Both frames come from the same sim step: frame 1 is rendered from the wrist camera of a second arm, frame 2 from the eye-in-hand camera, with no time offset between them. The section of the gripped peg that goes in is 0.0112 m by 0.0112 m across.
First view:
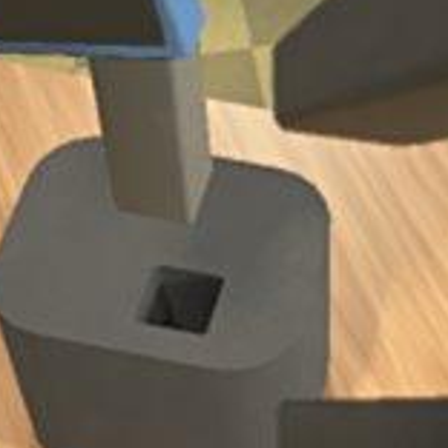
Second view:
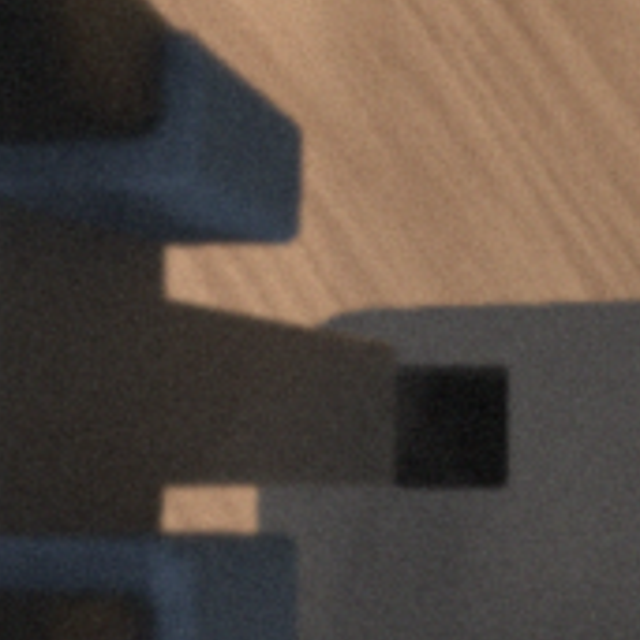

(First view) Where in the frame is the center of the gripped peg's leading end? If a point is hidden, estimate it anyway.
[164, 188]
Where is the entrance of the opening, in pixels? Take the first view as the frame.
[180, 299]
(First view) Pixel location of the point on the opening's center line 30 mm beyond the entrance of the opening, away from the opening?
[162, 172]
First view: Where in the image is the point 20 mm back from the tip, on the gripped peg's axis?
[150, 87]
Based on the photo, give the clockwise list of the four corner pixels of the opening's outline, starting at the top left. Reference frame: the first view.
[154, 263], [225, 277], [206, 336], [133, 322]
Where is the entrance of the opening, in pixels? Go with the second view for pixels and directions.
[449, 426]
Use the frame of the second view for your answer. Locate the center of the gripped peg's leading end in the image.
[329, 414]
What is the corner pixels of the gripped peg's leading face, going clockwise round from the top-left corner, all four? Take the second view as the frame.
[265, 344], [397, 341], [396, 487], [263, 486]
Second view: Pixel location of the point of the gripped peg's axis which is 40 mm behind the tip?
[37, 388]
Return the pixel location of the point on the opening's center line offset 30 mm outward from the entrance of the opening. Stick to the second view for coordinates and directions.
[312, 414]
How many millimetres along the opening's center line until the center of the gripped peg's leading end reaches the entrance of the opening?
26.7 mm
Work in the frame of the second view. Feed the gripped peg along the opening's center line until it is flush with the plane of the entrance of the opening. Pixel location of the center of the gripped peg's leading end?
[449, 425]
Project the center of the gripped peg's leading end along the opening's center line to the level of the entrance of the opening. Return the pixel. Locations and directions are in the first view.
[180, 299]
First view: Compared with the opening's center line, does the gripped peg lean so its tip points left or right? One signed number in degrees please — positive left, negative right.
0
